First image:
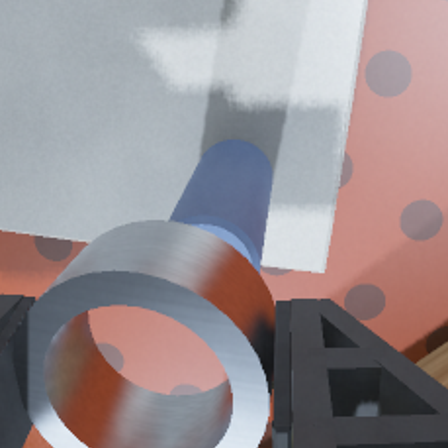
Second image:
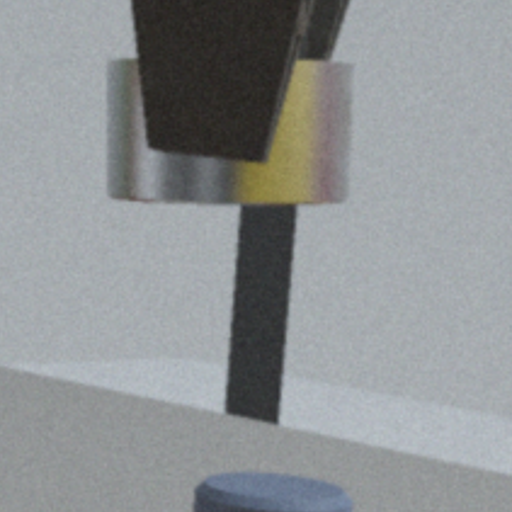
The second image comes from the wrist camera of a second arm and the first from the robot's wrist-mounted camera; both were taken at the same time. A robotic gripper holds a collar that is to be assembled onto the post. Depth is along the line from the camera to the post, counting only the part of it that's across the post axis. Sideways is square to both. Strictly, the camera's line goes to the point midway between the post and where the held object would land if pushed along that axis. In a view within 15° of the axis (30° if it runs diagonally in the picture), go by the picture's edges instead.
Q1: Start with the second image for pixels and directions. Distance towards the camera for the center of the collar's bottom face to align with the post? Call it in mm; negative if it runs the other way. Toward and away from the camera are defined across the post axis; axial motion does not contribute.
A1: 0.9
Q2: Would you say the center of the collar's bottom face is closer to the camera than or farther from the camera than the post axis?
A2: Farther
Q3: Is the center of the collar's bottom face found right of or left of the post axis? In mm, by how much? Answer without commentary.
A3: Left, 7.0 mm
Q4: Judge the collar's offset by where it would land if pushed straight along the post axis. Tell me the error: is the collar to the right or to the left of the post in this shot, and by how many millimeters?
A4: To the left, 7.0 millimeters
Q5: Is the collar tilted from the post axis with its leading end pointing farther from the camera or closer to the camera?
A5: Farther
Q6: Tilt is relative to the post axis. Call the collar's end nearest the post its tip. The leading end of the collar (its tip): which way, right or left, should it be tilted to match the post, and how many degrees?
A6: Left, 3.1°
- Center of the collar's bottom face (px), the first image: x=166, y=326
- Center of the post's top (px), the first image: x=205, y=268
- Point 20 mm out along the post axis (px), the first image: x=182, y=342
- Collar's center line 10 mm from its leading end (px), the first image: x=142, y=378
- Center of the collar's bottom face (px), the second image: x=227, y=198
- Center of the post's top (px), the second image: x=274, y=485
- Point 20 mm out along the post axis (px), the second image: x=291, y=285
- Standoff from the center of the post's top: 27.7 mm
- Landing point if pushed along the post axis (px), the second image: x=206, y=478
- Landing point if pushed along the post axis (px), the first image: x=204, y=224
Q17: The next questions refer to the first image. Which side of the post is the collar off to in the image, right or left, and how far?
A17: Left, 2.2 mm
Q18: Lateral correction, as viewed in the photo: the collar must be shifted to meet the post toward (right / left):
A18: Right
